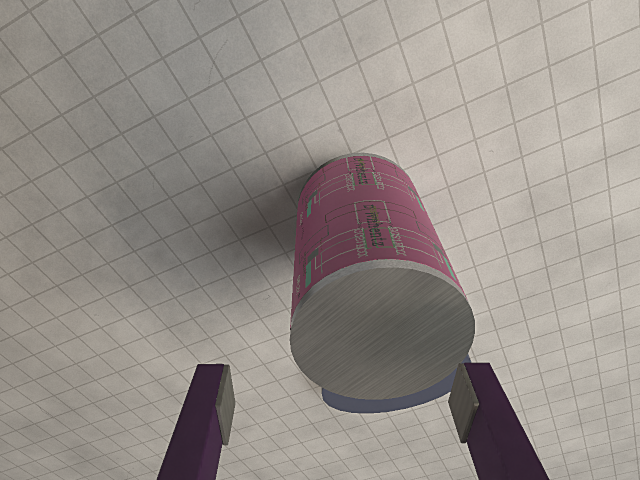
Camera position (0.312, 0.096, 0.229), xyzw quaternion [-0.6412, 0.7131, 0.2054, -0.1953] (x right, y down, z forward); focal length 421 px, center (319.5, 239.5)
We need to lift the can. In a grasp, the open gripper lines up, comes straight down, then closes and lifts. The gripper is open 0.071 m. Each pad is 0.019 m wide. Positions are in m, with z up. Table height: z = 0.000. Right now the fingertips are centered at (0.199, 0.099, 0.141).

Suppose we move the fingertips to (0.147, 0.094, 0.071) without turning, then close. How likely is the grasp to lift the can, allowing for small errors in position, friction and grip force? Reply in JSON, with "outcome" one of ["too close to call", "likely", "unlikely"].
{"outcome": "unlikely"}
